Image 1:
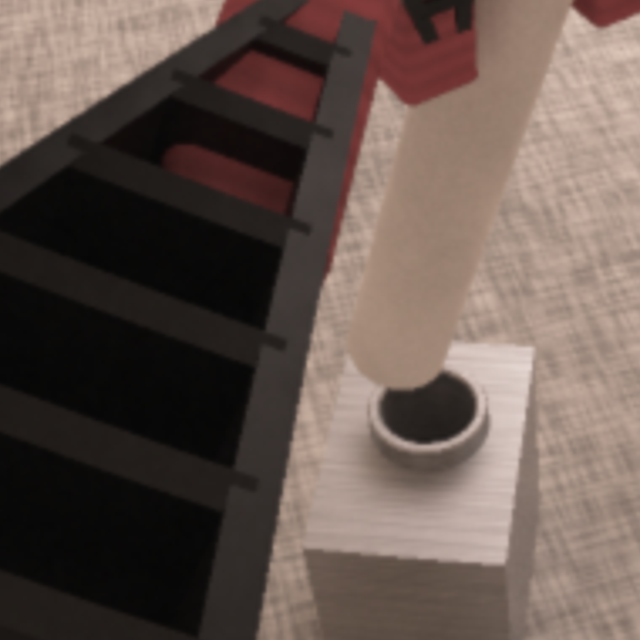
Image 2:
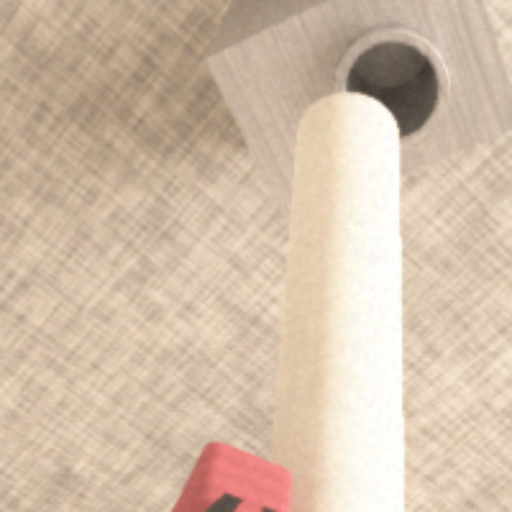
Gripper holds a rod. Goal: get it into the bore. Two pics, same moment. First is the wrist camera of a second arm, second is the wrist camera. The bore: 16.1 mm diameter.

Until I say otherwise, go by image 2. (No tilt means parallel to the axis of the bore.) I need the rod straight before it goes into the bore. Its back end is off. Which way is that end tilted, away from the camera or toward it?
Away from the camera.
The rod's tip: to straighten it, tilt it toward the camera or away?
Away, by 17°.
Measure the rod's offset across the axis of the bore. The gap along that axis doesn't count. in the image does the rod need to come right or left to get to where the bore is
right
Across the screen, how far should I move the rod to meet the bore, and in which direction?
7.3 mm to the right
